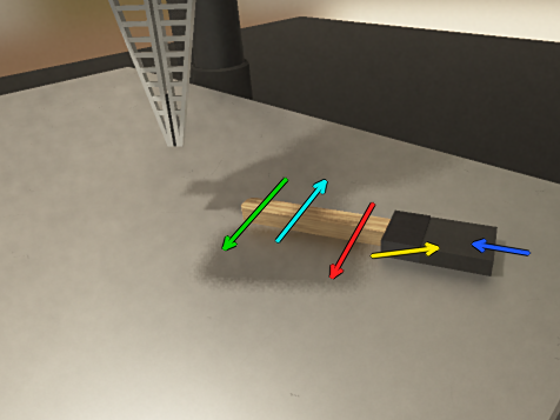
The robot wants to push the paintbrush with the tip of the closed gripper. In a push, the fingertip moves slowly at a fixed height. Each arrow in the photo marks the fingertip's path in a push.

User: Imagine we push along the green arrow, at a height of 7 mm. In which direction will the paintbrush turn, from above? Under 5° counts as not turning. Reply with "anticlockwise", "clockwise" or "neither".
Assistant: anticlockwise
